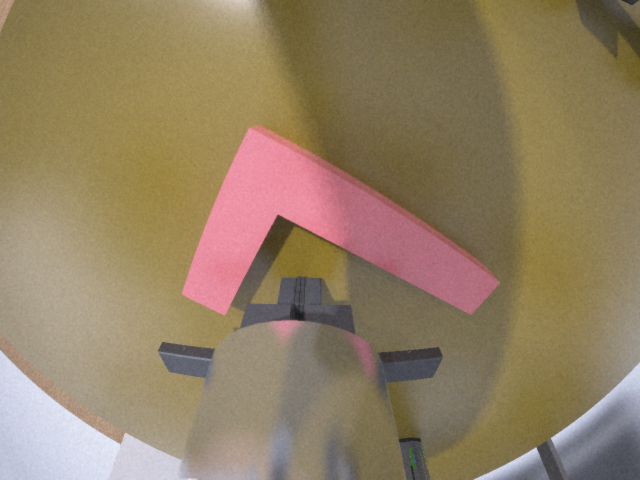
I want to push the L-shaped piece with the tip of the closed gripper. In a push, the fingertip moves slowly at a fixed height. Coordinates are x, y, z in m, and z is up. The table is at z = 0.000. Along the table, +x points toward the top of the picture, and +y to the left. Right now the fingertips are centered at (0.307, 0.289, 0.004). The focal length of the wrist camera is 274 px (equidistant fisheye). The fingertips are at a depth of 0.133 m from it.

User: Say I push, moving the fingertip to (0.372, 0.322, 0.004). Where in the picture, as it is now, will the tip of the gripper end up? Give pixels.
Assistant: (215, 163)

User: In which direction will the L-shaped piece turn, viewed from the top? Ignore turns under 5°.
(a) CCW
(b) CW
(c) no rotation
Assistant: b

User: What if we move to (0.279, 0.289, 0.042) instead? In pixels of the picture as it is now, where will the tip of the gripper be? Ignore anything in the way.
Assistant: (301, 391)

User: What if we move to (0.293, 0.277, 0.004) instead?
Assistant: (325, 315)
